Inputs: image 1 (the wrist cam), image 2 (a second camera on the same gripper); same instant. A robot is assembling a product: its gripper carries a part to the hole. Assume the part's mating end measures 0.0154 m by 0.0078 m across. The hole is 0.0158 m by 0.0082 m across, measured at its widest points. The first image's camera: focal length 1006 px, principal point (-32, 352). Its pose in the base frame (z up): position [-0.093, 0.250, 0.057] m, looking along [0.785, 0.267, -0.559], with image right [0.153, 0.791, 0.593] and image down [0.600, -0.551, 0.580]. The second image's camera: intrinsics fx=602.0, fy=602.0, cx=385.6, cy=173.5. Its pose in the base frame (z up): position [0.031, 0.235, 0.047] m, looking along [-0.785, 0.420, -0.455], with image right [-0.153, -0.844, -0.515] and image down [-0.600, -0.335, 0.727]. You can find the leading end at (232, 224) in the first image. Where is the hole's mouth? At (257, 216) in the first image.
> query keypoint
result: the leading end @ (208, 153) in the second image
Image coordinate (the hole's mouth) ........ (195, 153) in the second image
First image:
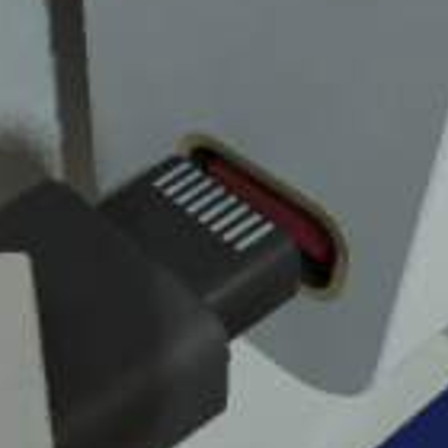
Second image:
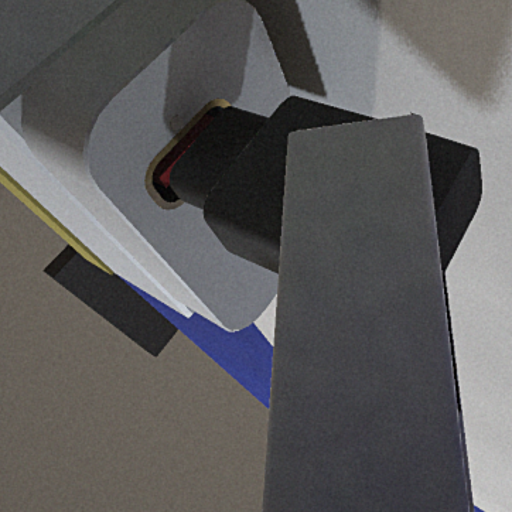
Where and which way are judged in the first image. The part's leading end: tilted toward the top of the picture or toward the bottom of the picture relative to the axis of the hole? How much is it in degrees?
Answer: 1° down

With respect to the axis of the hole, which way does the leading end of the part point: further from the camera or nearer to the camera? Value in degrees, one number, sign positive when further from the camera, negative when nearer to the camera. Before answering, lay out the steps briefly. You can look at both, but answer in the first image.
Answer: If it were straight, the part would be seen about 58° from end-on
It's seen about 62° from end-on
Its tail end leans 62 - 58 = 4° further from the camera, so its leading end points nearer to the camera
Answer: -4

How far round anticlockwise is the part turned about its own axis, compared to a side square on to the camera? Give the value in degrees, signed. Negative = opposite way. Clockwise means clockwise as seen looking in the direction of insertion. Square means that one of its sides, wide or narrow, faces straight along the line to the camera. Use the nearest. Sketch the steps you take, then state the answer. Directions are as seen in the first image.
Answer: Across its leading end, its midline runs from (169, 175) to (302, 277)
Square to the camera, that would run from (178, 146) to (286, 302)
So it's rolled about 33° anticlockwise
Answer: +33
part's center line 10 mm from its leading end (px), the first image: (136, 289)
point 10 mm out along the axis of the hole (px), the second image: (246, 176)
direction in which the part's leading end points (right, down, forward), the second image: [-0.86, -0.28, 0.42]
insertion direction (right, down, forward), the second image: [-0.84, -0.33, 0.42]
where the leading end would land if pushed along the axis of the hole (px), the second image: (199, 148)
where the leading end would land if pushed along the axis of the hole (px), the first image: (249, 211)
